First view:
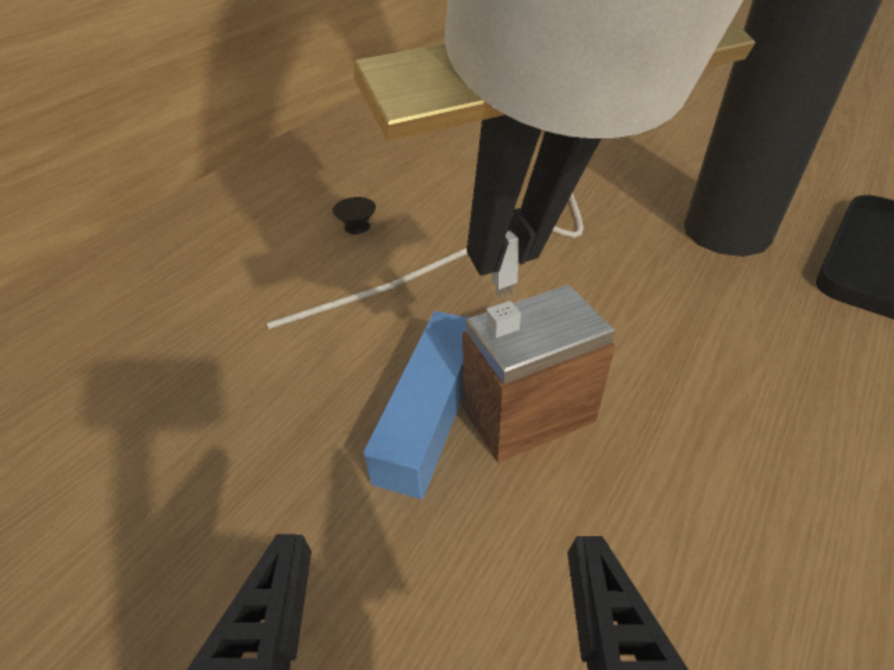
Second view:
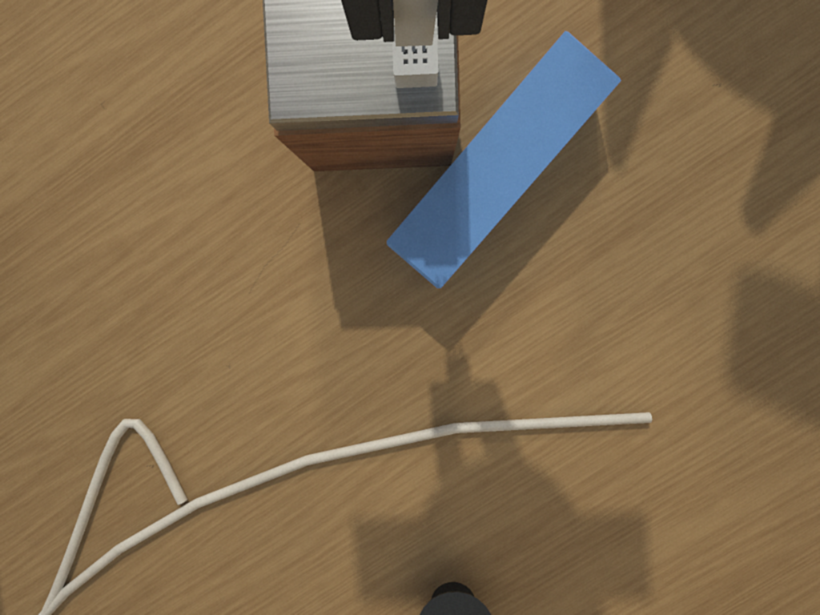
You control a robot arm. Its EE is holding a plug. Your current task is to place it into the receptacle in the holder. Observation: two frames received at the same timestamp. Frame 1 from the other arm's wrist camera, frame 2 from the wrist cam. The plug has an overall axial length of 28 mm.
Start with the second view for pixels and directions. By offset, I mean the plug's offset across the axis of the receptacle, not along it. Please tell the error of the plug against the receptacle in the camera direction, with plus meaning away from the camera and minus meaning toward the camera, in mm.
-1 mm
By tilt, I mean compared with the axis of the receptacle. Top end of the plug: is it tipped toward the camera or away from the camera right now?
toward
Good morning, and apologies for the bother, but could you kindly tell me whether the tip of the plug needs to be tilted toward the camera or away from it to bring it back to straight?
Toward
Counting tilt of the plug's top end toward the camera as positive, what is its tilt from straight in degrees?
2°
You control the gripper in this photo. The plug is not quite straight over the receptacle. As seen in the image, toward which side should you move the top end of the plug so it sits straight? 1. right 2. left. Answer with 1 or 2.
2
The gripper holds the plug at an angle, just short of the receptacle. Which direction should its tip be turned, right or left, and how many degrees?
Right, 2 degrees
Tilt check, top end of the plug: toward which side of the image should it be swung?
Left
